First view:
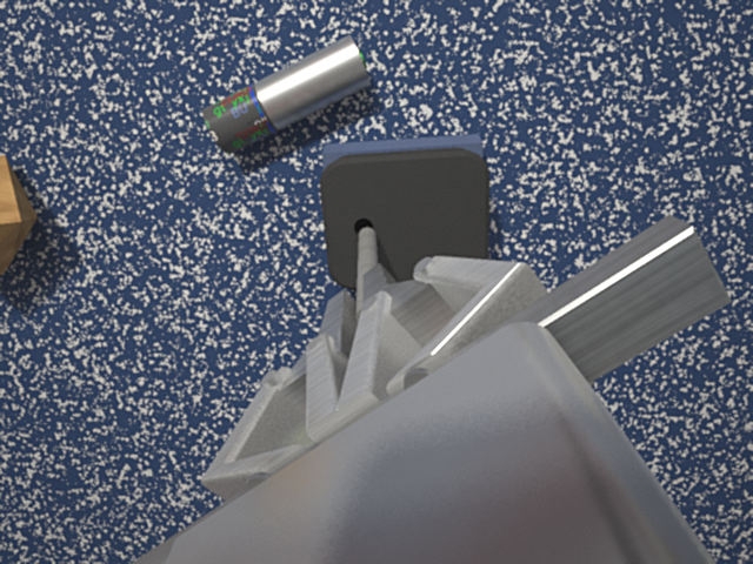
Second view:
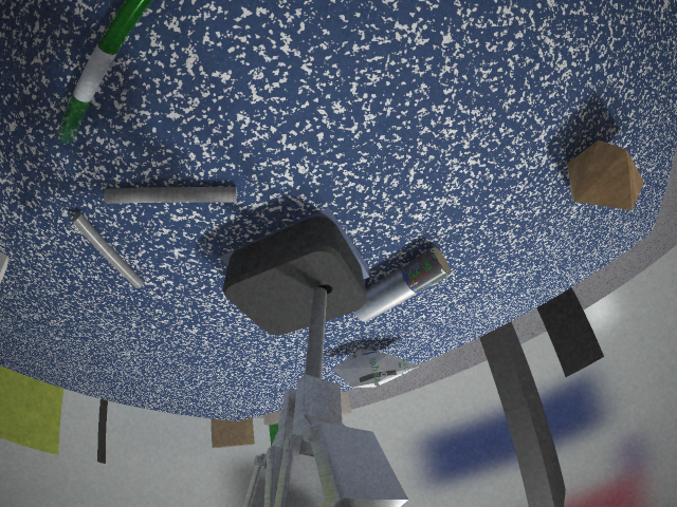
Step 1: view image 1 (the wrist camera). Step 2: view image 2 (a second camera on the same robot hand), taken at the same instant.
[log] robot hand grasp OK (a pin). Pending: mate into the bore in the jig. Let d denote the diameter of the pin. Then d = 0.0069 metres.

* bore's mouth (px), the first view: x=363, y=227
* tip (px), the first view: x=367, y=235
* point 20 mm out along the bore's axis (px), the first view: x=360, y=239
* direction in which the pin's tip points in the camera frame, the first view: [-0.02, -0.44, 0.90]
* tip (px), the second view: x=320, y=292
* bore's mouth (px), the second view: x=324, y=289
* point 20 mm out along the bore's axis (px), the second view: x=326, y=321
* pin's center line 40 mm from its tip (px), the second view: x=314, y=360
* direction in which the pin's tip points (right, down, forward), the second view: [0.02, -0.61, 0.79]
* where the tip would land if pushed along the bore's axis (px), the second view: x=319, y=287
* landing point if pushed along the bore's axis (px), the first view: x=367, y=233

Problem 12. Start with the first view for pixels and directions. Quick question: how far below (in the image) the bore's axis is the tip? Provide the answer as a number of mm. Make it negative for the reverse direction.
2.5

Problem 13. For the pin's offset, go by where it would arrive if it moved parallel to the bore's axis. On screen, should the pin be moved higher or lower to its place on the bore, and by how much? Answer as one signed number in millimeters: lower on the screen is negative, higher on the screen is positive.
+2.5 mm

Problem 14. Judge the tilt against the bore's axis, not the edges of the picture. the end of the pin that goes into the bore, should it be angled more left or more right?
right

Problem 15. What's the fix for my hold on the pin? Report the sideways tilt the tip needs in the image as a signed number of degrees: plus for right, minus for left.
3°

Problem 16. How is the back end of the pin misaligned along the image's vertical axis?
Tilted down

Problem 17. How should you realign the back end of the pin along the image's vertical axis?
Tilt it up

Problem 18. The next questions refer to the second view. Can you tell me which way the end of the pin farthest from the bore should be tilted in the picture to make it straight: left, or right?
Right
